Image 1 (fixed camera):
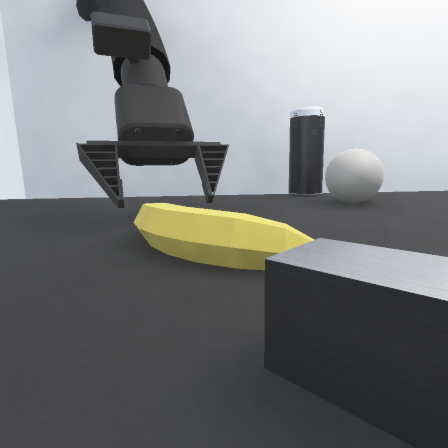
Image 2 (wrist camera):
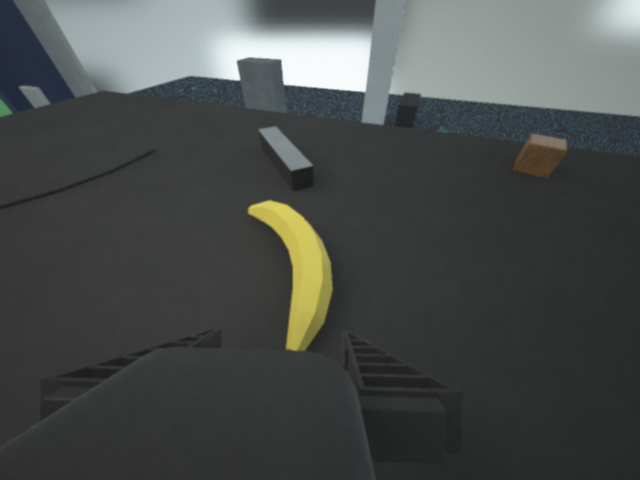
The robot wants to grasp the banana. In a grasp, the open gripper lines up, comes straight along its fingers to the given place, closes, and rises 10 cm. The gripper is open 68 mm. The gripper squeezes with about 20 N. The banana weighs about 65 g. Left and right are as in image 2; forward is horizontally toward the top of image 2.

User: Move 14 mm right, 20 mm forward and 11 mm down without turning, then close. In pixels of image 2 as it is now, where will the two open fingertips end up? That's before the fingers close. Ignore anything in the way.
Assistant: (255, 314) and (359, 316)

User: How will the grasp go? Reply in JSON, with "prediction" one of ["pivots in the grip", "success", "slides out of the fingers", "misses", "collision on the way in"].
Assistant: {"prediction": "success"}

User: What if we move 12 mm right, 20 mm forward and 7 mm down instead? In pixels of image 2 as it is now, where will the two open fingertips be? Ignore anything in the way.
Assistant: (252, 311) and (357, 314)

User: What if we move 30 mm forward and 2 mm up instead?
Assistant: (234, 289) and (338, 292)
